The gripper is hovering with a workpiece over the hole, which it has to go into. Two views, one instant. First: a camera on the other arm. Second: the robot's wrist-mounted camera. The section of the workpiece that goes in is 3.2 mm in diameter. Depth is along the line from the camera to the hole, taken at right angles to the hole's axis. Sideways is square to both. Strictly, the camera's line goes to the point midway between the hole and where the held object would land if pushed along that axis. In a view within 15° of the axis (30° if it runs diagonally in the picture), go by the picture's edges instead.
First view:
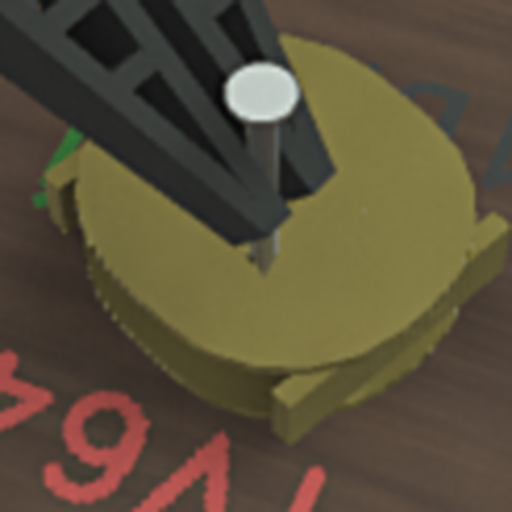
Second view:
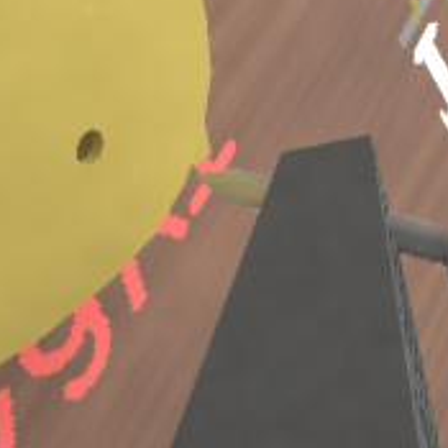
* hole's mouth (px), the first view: (260, 253)
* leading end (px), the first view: (263, 274)
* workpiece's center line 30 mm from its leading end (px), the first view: (262, 113)
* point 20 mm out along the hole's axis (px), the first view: (259, 153)
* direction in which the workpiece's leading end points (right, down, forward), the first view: [0.02, 0.49, 0.87]
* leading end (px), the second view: (196, 174)
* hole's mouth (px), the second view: (90, 147)
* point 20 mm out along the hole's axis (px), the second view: (239, 190)
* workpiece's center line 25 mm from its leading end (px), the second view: (400, 233)
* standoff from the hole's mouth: 7.7 mm
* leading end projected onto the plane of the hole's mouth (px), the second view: (142, 159)
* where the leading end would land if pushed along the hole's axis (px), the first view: (264, 309)
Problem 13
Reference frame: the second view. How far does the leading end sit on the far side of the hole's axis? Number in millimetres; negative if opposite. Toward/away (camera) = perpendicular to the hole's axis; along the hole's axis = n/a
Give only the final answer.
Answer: 7.9
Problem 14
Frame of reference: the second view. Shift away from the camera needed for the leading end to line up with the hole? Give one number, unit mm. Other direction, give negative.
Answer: -7.9
